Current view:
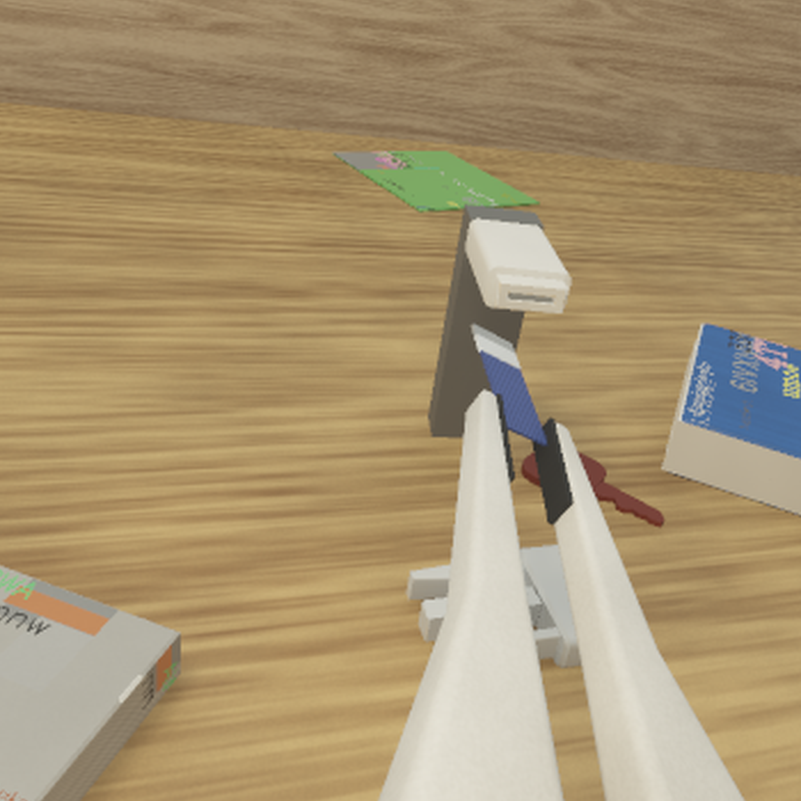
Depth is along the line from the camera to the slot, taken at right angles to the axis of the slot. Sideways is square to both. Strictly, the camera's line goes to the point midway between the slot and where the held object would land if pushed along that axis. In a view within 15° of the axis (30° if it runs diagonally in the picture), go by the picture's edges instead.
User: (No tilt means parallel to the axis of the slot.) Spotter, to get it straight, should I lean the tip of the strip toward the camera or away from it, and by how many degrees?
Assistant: Away from the camera, 9°
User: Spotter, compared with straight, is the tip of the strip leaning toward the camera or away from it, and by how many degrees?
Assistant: Toward the camera, 9°
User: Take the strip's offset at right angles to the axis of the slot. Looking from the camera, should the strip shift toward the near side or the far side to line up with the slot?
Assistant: Far side
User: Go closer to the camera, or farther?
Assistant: Farther.
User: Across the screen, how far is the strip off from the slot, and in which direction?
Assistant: 12.4 mm to the left
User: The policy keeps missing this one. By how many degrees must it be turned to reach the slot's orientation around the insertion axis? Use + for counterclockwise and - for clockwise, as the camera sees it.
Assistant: 26°
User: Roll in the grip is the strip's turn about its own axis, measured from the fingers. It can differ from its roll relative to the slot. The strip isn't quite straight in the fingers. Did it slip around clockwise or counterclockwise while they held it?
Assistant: It slipped around clockwise, 5 degrees.
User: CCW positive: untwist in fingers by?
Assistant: +5°
